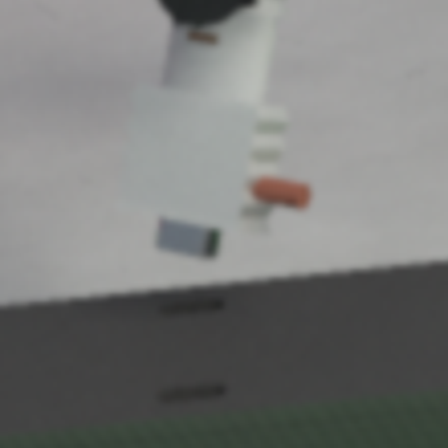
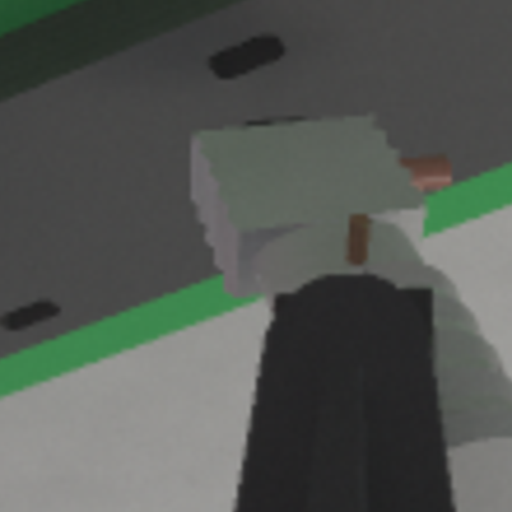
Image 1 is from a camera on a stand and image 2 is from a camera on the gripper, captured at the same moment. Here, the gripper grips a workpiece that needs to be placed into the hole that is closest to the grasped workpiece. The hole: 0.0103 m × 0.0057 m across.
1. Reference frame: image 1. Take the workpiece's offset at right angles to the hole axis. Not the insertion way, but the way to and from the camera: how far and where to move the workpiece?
4 mm farther from the camera
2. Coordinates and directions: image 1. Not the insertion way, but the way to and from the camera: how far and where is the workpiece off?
4 mm too close to the camera
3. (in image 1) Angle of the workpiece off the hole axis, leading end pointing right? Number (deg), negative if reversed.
-15
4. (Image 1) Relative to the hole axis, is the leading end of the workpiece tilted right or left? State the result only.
left
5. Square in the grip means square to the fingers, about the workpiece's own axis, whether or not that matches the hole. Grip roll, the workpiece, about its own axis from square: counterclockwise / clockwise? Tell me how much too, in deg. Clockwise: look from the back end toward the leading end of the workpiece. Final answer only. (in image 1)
clockwise, 24°
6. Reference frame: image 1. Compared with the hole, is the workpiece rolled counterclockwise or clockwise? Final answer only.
clockwise
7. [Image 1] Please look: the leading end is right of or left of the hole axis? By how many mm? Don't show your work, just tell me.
0 mm
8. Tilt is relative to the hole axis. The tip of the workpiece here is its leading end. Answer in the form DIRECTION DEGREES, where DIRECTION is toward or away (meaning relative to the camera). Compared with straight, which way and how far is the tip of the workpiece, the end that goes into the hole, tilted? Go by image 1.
toward 14
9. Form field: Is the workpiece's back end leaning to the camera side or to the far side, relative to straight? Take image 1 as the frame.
The back end leans 14° to the far side.
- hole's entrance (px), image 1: [191, 307]
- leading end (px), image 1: [185, 253]
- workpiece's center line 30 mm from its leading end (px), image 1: [217, 63]
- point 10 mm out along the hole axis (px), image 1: [184, 247]
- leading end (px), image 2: [272, 135]
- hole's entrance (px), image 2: [246, 57]
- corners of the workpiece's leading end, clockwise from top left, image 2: [238, 122], [308, 115], [305, 148], [236, 155]
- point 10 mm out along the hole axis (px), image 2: [256, 115]
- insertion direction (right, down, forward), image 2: [-0.20, -0.73, 0.65]
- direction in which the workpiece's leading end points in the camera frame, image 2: [-0.34, -0.45, 0.83]
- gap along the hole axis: 10 mm
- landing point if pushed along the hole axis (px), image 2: [261, 74]
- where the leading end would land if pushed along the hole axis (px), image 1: [192, 316]
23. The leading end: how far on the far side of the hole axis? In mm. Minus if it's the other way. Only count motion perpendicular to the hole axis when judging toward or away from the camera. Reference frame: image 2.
+4
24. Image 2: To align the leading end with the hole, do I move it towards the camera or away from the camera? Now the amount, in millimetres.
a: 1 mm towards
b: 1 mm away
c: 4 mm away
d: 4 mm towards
d
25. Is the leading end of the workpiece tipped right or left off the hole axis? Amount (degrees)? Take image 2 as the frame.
left, 9°
